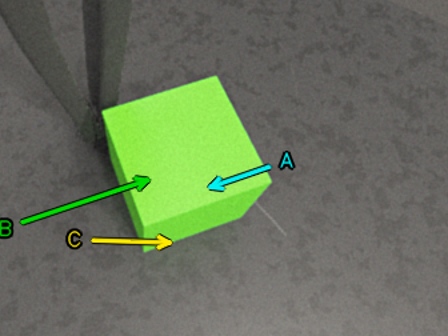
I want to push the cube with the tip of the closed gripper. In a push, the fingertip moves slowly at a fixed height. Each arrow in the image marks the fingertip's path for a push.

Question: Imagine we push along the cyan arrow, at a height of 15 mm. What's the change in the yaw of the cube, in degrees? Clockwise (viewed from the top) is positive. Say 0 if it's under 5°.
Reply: 8
